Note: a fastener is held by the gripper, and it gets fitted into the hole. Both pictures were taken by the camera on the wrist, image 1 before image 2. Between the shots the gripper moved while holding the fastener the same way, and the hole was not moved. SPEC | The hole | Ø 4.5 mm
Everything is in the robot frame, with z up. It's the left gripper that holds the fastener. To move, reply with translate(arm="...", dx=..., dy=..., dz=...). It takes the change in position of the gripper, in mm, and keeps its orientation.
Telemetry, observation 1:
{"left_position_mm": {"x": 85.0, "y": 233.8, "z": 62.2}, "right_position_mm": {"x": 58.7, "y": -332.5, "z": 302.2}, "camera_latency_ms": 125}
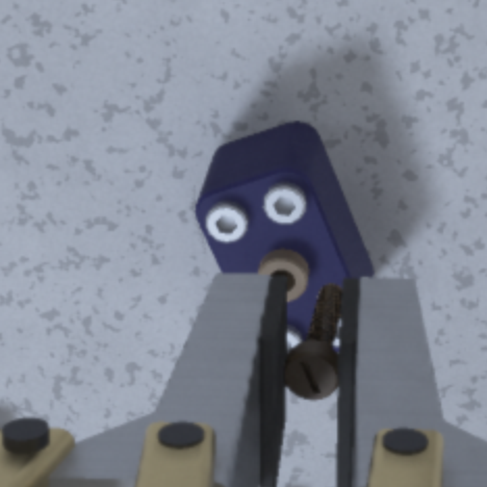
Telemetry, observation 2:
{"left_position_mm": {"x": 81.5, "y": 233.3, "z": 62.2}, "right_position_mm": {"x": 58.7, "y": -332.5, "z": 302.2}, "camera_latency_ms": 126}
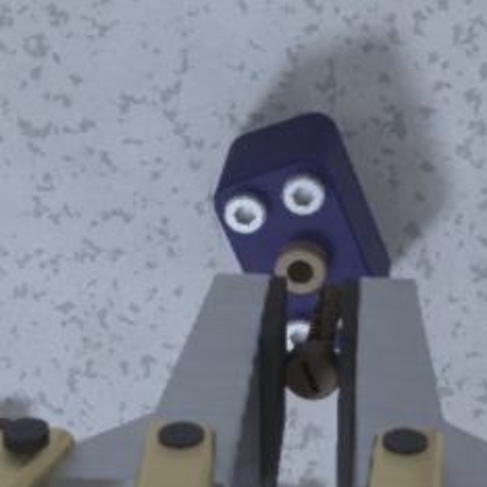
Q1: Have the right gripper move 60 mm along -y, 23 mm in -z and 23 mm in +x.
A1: translate(arm="right", dx=23.0, dy=-60.0, dz=-23.0)

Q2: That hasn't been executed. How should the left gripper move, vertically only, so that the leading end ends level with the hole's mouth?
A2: translate(arm="left", dx=0.0, dy=0.0, dz=-22.7)
